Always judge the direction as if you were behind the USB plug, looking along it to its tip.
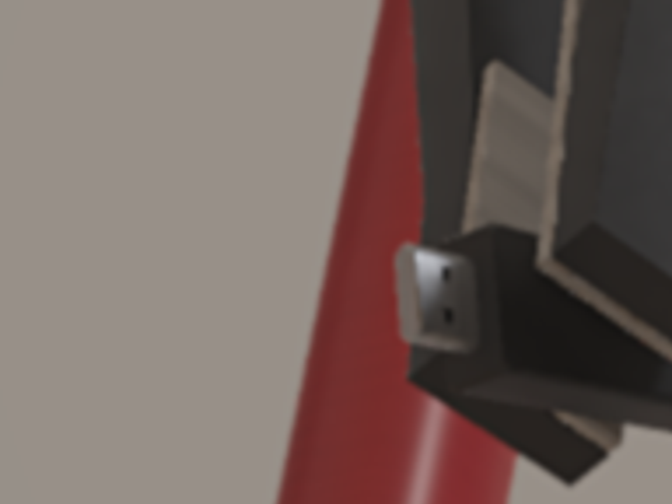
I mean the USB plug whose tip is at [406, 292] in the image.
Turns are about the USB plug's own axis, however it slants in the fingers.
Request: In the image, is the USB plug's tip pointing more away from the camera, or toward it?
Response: toward
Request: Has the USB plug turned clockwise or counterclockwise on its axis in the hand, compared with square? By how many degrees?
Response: 17° counterclockwise
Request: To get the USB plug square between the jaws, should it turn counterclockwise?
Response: no
